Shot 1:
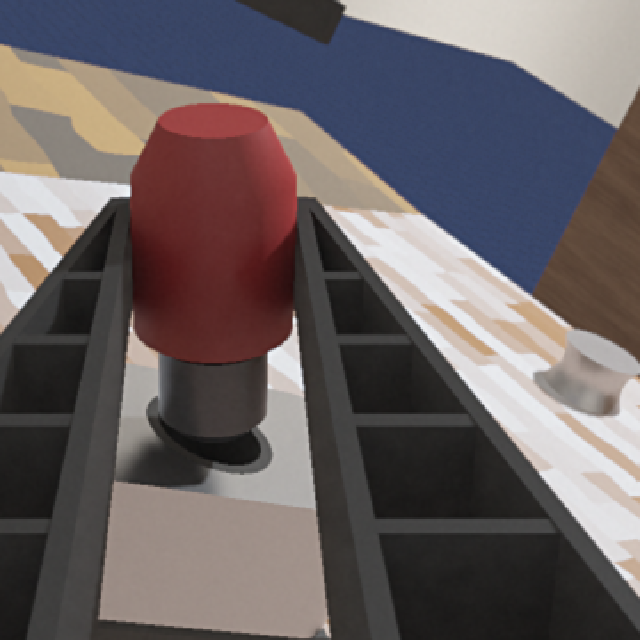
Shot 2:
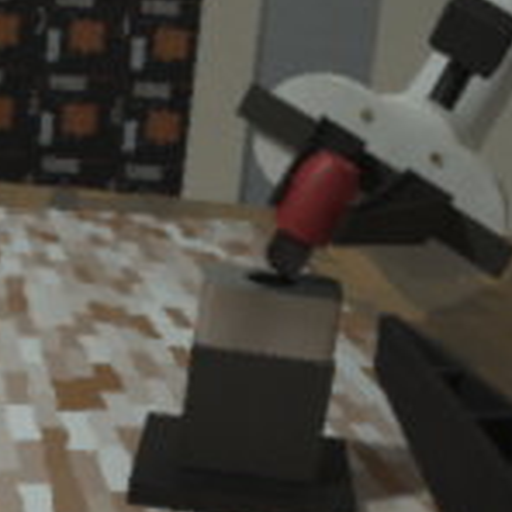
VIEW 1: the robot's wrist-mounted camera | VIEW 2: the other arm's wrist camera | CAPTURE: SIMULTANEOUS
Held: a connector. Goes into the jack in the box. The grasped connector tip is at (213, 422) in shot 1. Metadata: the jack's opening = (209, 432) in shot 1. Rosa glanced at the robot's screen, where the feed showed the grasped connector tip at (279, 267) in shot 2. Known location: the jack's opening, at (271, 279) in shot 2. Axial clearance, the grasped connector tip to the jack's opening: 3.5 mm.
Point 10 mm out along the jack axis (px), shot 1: (237, 368)
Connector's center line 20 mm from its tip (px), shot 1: (213, 280)
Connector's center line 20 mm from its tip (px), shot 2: (309, 215)
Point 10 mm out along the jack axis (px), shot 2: (276, 249)
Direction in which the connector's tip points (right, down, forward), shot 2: [-0.42, 0.80, 0.42]
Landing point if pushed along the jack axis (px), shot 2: (277, 277)
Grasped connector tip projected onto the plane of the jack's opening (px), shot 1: (203, 445)

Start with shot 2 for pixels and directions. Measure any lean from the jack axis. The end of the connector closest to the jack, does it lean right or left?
It leans left.

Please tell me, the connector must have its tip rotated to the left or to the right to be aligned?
To the right.

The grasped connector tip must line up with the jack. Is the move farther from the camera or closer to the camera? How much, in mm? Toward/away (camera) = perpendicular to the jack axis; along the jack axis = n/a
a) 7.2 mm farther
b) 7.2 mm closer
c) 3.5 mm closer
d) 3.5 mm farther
c

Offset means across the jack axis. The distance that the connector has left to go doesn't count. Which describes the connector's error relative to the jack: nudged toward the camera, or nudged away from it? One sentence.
It's nudged away from the camera.

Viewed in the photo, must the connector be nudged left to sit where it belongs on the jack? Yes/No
Yes

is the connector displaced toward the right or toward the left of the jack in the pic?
toward the right

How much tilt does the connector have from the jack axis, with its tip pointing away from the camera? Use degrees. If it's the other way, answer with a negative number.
+4

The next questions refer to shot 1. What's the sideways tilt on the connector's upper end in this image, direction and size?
Left, 20°

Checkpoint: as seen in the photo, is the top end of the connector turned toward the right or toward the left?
left

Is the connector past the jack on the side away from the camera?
No

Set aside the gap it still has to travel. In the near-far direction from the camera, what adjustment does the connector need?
Move it farther from the camera.
